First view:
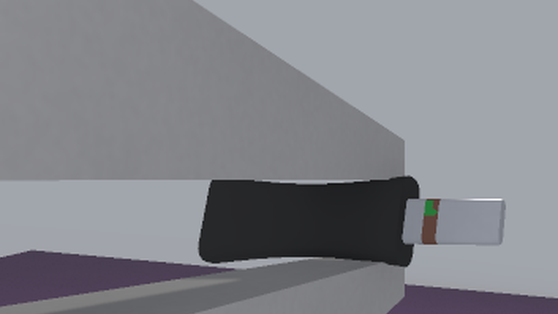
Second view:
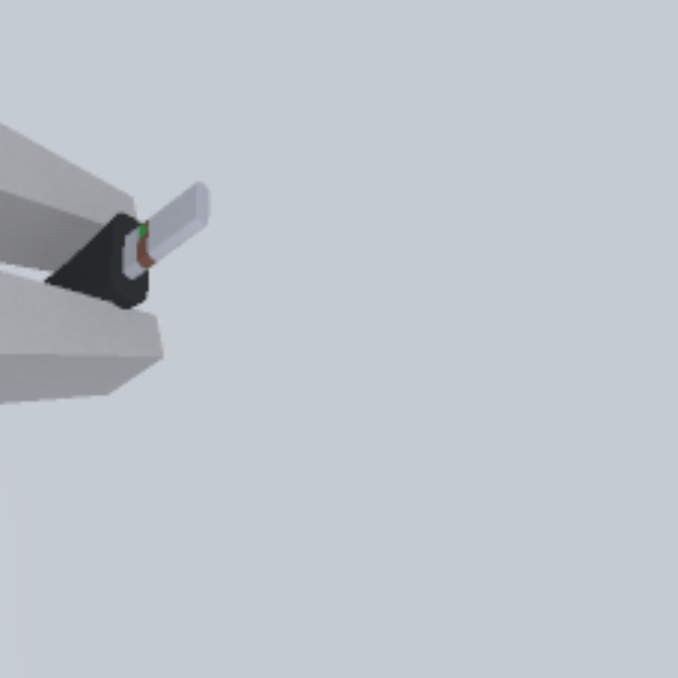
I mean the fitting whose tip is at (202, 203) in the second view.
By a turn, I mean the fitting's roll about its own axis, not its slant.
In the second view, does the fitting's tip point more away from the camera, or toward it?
Toward
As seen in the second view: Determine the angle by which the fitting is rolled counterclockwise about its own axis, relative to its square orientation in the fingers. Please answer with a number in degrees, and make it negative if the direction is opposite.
-16.0
